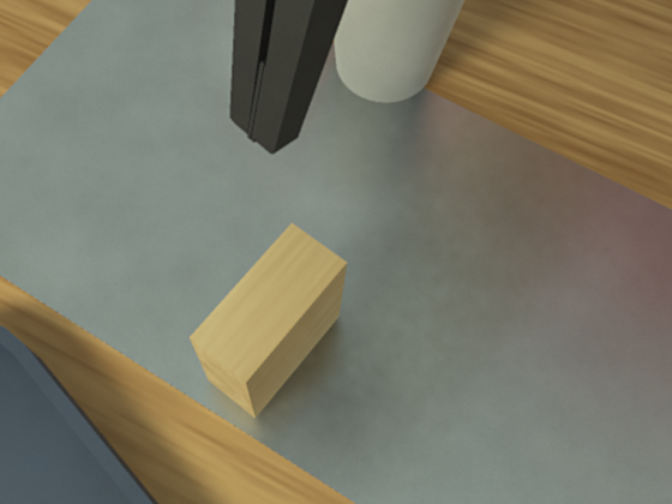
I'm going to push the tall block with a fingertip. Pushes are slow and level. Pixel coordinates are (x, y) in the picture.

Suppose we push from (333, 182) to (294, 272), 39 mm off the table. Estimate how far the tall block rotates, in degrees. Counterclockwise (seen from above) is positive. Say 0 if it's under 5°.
0
